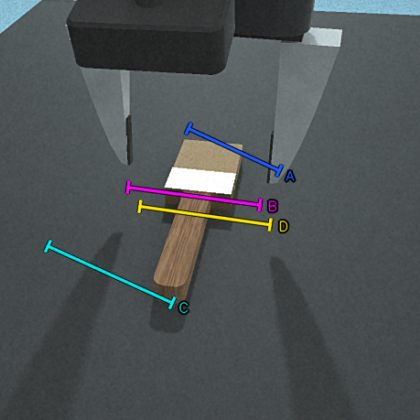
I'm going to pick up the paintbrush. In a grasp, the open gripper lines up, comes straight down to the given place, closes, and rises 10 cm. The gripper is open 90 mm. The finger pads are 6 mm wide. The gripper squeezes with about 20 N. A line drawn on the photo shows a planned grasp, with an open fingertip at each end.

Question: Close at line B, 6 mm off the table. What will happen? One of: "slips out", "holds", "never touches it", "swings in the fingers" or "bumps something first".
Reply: holds
